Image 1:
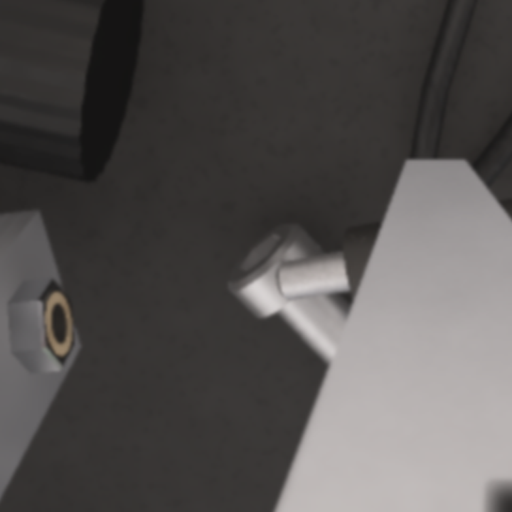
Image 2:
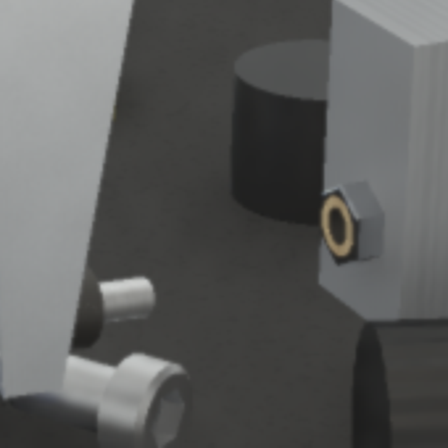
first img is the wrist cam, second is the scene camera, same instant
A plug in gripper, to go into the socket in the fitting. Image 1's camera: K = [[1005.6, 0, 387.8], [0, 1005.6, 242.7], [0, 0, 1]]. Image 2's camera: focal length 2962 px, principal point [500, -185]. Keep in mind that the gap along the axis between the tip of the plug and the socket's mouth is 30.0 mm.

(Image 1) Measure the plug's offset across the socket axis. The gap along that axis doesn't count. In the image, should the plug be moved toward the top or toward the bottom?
Bottom

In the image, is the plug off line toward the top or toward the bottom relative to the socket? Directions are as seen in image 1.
Toward the top

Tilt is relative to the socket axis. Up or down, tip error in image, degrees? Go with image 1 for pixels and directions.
Down 3°

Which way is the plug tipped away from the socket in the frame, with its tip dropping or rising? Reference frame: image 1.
dropping

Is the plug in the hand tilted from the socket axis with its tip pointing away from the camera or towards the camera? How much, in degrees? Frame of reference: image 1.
Away, 8°

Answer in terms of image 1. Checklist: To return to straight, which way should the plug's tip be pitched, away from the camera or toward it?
The tip should be pitched 8° toward the camera.

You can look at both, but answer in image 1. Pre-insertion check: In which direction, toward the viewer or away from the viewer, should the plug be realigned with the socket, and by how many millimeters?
Toward the viewer, 5.1 mm

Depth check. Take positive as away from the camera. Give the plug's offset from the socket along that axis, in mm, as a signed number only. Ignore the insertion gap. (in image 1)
+5.1
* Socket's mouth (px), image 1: [59, 323]
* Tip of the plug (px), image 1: [280, 281]
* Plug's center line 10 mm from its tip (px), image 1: [349, 270]
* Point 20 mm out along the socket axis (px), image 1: [202, 307]
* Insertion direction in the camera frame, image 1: [-0.99, 0.11, 0.06]
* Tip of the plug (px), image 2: [148, 296]
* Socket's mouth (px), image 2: [337, 226]
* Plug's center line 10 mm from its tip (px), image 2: [87, 304]
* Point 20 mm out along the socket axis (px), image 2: [214, 248]
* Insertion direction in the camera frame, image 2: [0.84, -0.09, 0.53]
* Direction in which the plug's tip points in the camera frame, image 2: [0.76, -0.01, 0.64]
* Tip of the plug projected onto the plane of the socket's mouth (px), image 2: [334, 261]
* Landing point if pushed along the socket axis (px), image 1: [71, 305]

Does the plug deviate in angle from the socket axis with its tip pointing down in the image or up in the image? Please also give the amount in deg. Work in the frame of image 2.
Down, 3°

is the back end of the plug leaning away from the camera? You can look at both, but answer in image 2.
no

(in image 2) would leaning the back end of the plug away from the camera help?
yes
